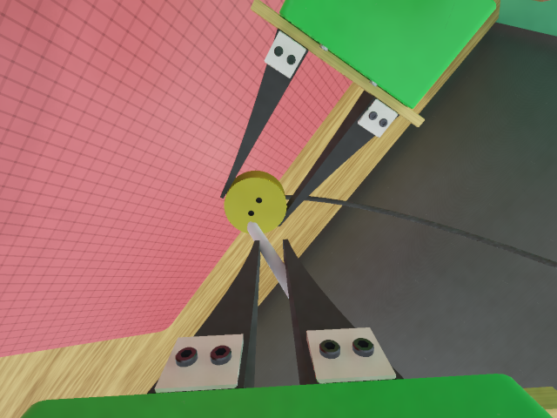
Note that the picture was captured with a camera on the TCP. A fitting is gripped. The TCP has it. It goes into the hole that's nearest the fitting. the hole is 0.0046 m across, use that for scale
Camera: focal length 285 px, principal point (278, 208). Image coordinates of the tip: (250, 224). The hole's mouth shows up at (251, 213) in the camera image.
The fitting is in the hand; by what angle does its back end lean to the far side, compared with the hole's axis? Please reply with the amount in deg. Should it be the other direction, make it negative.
1
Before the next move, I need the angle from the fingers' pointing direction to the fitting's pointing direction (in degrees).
26 degrees
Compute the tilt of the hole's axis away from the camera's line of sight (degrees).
26 degrees
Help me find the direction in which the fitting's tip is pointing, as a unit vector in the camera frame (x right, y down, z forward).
[-0.39, -0.45, 0.80]
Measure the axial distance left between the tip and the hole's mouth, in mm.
16.9 mm
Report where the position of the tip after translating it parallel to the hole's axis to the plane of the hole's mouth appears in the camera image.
(251, 213)
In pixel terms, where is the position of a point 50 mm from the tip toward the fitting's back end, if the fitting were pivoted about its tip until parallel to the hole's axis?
(245, 268)
